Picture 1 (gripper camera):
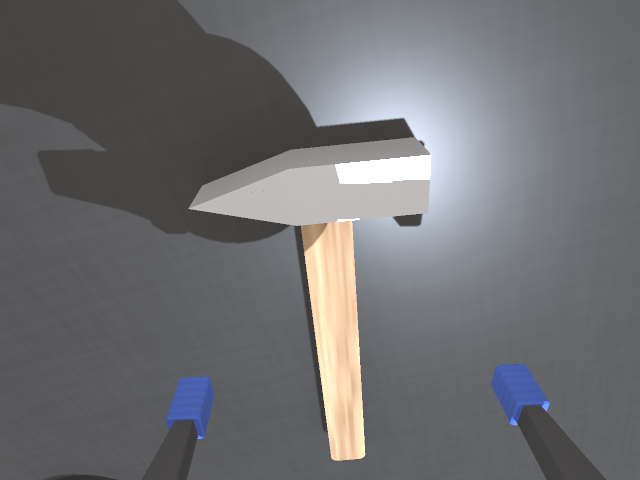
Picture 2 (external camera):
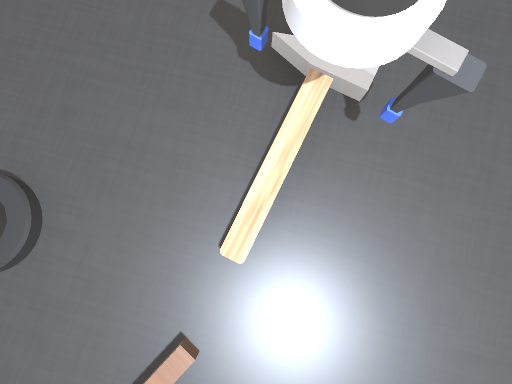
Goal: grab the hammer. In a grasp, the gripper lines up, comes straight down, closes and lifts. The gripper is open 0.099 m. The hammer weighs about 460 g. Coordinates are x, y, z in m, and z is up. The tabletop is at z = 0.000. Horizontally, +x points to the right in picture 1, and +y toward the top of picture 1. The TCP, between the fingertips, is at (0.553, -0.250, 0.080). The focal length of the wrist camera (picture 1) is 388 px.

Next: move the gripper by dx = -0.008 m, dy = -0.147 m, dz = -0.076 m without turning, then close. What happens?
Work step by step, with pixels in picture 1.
Open fingertips: (252, 439) and (391, 433)
Their height above the table: 0.004 m
Way in: clear.
The fingers overlap it by 0.015 m from their tips.
Width at the pads: 0.023 m
Once gripped, the pads press on it head-on.
Weight: about 460 g
Center of mass: (331, 206), 0.183 m horizontally from the middle of where it's gripped
That's more twist than the pads can resist.
Answer: It swings in the fingers, since they grip too far from its center of mass.

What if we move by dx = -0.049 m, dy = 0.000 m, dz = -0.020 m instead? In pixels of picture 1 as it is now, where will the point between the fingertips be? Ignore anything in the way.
(223, 343)

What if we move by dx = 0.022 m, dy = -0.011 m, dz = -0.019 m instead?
(402, 360)

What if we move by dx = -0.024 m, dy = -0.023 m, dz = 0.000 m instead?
(289, 424)

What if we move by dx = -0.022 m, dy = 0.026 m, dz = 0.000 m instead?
(289, 326)

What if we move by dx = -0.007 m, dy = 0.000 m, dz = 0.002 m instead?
(334, 386)

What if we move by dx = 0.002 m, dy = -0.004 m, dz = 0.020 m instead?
(365, 442)

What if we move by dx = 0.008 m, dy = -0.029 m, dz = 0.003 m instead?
(373, 439)
